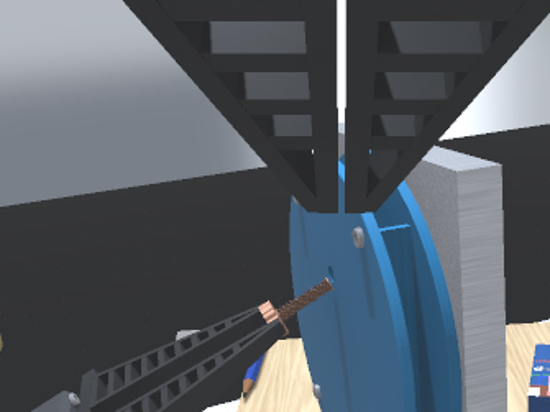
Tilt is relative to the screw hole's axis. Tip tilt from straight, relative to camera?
13° toward the camera.

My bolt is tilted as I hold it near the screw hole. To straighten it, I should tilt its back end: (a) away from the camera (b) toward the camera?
b

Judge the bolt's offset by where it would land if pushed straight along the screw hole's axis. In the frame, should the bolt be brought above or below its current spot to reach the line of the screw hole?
Above

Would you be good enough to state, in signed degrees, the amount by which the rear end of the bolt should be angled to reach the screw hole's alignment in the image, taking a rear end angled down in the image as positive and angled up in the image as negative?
-22°

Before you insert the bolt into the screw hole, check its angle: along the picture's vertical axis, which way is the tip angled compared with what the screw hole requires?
Up
